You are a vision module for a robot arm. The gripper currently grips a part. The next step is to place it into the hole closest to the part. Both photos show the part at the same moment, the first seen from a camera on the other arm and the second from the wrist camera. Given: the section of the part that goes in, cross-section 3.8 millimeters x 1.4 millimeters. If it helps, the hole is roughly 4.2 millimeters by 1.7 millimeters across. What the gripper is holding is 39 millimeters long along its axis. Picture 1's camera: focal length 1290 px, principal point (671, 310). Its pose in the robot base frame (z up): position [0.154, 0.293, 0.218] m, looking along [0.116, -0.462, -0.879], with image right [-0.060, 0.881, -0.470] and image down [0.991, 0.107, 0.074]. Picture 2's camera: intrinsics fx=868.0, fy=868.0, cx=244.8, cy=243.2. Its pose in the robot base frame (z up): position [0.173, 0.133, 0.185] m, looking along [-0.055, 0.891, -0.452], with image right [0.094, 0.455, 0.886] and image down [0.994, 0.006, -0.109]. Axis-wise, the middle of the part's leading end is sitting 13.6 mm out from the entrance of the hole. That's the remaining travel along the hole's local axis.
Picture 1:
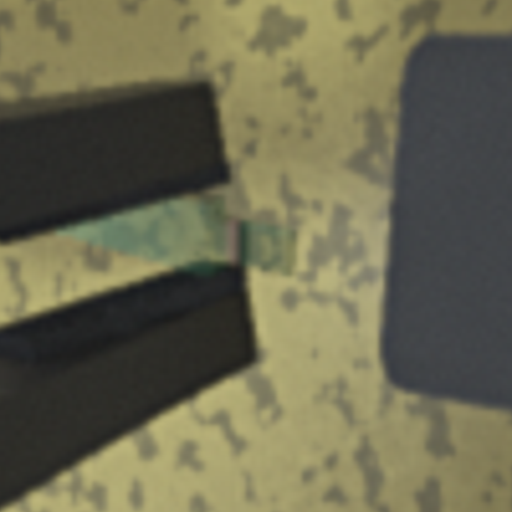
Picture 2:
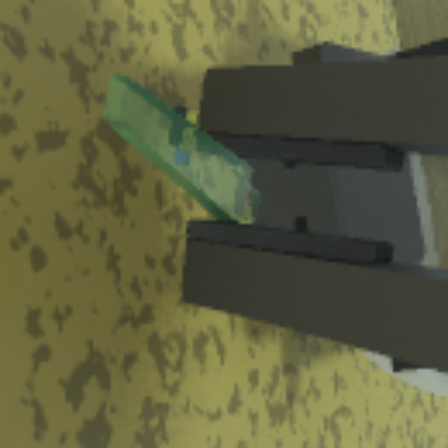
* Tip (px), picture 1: (291, 253)
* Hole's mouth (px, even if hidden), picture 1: (429, 303)
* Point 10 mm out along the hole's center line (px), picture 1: (332, 290)
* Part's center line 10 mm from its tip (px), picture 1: (182, 229)
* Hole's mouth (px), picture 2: (301, 232)
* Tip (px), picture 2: (252, 207)
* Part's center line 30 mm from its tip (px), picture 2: (161, 134)
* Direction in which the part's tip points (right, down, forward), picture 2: [0.25, 0.15, 0.96]
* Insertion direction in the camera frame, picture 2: [0.49, 0.00, 0.87]
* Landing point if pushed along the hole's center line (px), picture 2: (305, 211)
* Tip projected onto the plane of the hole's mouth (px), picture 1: (423, 269)
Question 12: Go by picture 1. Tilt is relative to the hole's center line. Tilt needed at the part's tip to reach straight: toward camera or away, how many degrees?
Toward, 17°
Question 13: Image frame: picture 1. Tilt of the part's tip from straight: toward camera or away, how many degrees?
Away, 17°
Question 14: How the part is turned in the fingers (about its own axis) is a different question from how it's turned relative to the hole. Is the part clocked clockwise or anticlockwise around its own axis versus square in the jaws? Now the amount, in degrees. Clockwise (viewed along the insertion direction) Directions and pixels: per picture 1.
Unclear from this view: somewhere between 10° clockwise and 19° anticlockwise. A closer look or another angle would help.
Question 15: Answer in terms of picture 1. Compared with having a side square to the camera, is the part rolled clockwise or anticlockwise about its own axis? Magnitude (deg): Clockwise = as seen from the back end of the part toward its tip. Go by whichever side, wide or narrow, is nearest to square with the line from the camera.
Hard to tell from this view: somewhere between 35° clockwise and 1° anticlockwise. I'd look again from closer, or from another side.
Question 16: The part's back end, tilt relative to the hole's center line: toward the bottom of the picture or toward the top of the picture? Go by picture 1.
Up
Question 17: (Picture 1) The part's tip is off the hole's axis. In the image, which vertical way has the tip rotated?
Down
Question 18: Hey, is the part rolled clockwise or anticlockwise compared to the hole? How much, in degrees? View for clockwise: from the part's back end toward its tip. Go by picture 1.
Unclear from this view: probably between 27° clockwise and 2° anticlockwise. A closer look or another angle would help.
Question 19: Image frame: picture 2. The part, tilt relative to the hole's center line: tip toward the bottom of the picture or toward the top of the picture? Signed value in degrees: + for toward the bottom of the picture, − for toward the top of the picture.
+10
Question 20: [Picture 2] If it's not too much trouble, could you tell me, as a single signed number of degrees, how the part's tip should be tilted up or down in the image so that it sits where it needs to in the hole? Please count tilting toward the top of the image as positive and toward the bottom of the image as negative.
+10°
